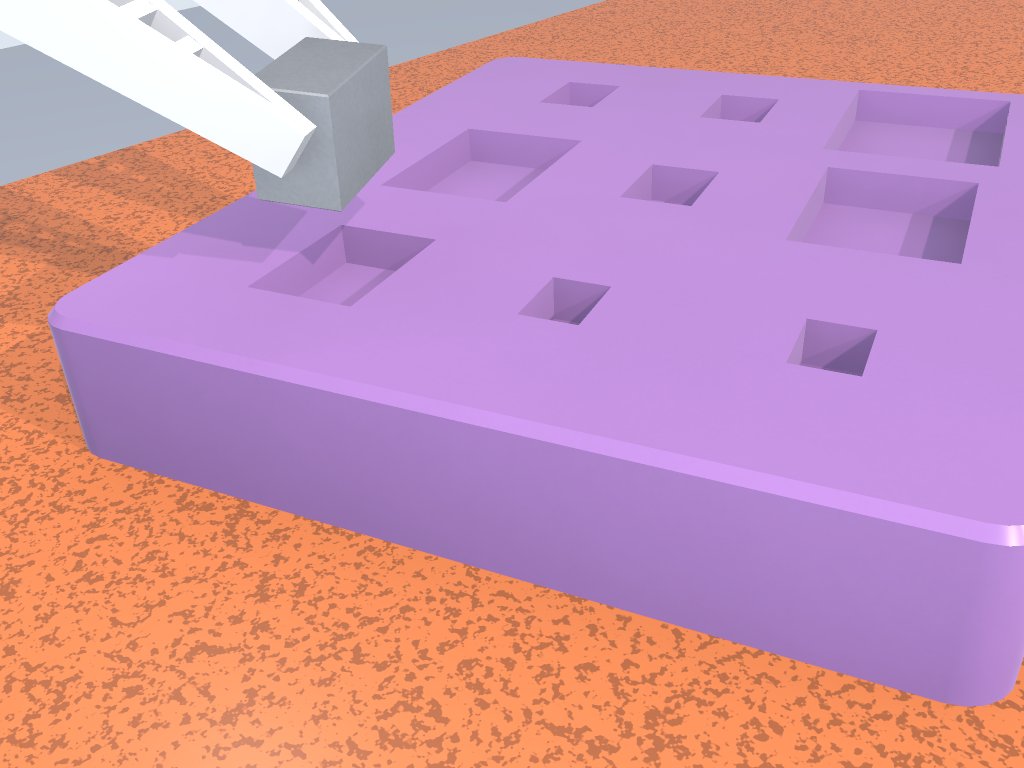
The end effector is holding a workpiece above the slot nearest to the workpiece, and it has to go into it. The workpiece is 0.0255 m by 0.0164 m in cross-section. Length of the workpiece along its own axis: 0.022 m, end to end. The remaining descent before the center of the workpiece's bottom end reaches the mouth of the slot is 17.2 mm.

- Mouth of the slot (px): [345, 262]
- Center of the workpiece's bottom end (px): [329, 176]
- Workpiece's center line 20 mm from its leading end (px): [317, 72]
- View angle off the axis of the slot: 66°
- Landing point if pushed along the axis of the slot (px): [341, 260]
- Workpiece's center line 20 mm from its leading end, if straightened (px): [314, 68]
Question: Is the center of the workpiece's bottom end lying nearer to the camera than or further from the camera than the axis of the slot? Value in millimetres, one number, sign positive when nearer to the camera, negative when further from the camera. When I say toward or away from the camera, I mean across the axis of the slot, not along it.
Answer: -1
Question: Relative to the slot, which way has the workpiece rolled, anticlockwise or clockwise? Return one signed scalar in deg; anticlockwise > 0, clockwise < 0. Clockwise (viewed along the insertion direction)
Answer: 9
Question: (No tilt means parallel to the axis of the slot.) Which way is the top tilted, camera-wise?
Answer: Toward the camera.
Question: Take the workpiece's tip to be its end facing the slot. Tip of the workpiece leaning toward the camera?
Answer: No
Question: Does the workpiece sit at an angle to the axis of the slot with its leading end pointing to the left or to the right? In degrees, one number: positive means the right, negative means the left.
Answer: -1
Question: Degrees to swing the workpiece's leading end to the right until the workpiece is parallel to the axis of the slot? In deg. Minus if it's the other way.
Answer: 1
